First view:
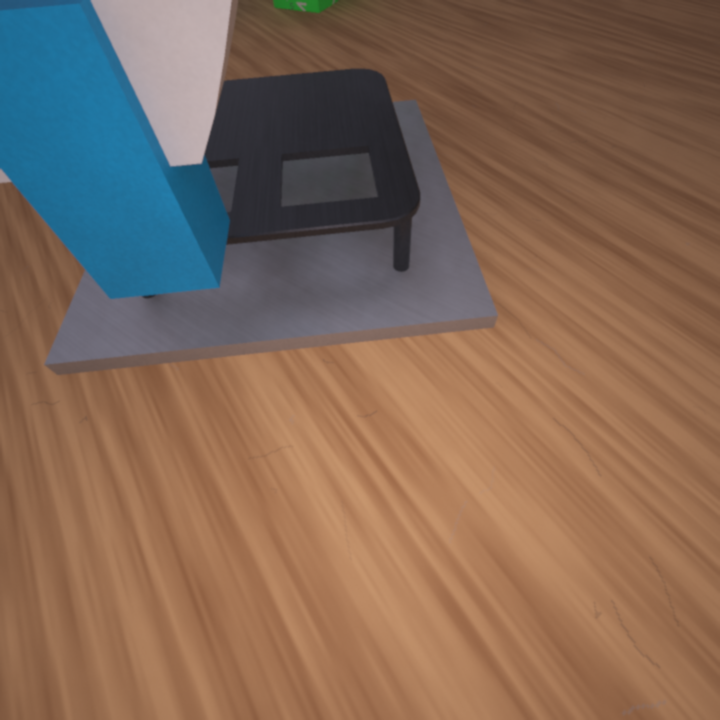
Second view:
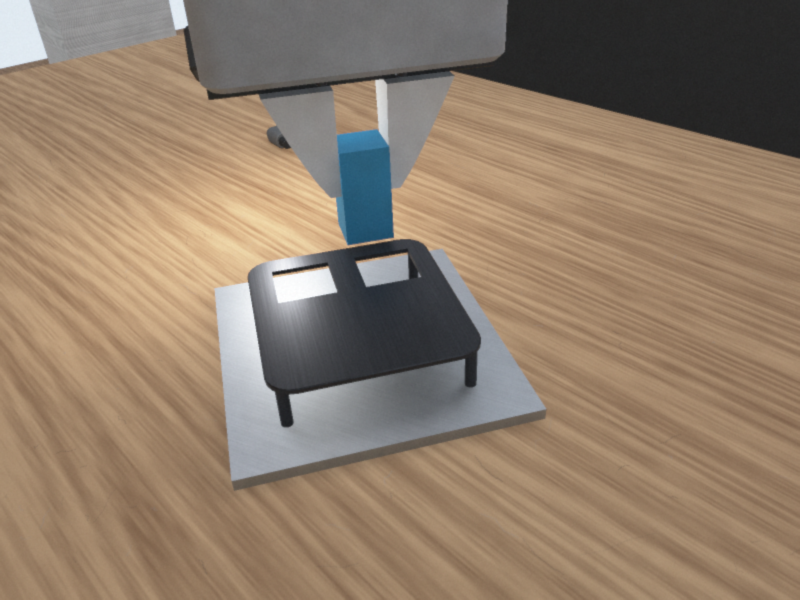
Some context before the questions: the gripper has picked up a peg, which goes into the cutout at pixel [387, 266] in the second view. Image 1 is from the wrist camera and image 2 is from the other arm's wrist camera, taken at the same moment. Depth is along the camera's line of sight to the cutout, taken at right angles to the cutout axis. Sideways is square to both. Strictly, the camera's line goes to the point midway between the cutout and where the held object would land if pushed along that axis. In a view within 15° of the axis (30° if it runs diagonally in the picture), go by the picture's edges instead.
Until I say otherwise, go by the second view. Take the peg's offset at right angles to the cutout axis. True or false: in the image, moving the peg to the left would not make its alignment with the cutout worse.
False
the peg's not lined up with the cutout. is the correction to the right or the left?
to the right
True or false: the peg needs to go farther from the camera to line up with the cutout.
False
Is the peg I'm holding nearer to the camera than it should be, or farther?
It's farther than it should be.
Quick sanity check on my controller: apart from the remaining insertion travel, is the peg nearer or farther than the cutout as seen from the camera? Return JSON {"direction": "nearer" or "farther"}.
{"direction": "farther"}
